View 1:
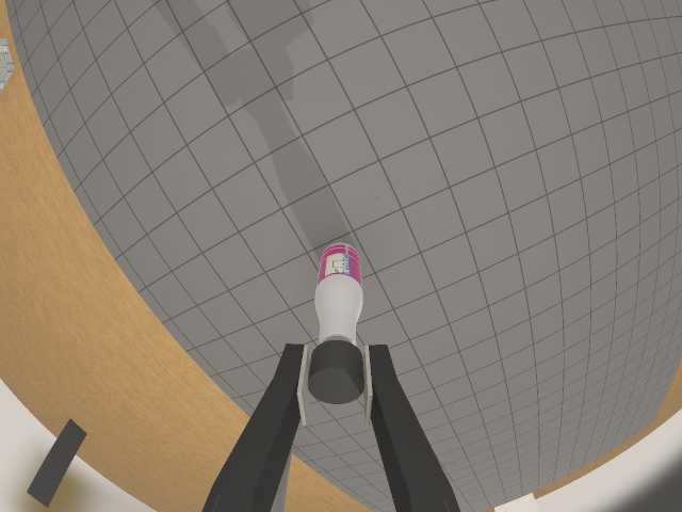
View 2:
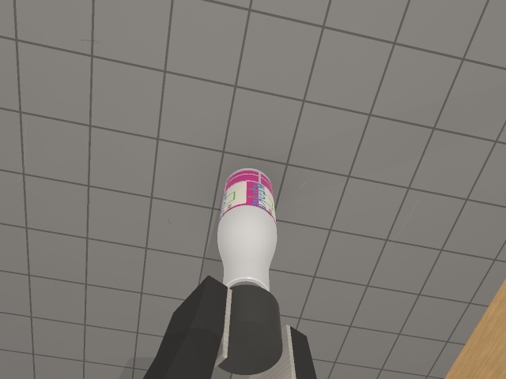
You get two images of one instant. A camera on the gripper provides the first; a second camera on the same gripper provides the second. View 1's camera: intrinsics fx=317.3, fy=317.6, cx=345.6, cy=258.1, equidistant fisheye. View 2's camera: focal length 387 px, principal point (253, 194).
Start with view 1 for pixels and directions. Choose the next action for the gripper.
It's lined up and straight, so push it straight on.
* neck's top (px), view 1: (337, 347)
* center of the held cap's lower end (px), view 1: (337, 359)
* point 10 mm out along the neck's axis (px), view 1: (336, 361)
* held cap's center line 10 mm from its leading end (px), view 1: (336, 373)
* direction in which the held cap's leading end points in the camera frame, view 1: [0.00, -0.43, 0.90]
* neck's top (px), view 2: (245, 297)
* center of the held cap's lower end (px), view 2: (246, 310)
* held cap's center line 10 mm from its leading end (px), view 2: (245, 330)
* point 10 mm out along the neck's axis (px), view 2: (245, 315)
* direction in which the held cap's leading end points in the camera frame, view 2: [0.00, -0.44, 0.90]
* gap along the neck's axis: 7.9 mm
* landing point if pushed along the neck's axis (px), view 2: (246, 296)
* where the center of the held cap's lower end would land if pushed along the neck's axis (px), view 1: (337, 348)
